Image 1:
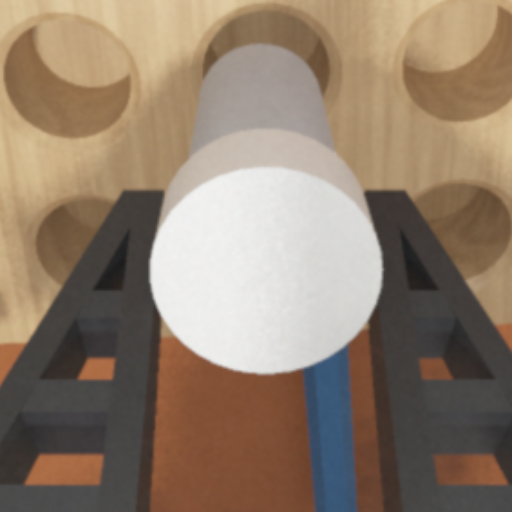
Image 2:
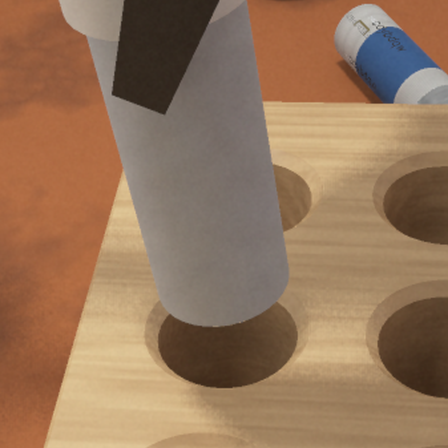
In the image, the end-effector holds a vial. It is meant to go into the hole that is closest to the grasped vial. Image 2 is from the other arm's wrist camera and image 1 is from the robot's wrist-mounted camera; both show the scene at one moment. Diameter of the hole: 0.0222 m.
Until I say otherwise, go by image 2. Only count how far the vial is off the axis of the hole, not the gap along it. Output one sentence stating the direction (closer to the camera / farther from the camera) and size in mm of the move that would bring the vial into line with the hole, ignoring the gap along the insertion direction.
Move it 1 mm farther from the camera.
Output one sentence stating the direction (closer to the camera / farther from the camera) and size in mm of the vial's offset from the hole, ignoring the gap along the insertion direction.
The vial is 1 mm closer to the camera.
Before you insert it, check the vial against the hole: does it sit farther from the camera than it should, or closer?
Closer
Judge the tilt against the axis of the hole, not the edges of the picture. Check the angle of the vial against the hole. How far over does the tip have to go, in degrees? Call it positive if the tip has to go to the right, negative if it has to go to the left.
-6°
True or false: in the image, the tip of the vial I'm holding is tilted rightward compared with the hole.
True
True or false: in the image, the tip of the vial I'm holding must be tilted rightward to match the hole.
False
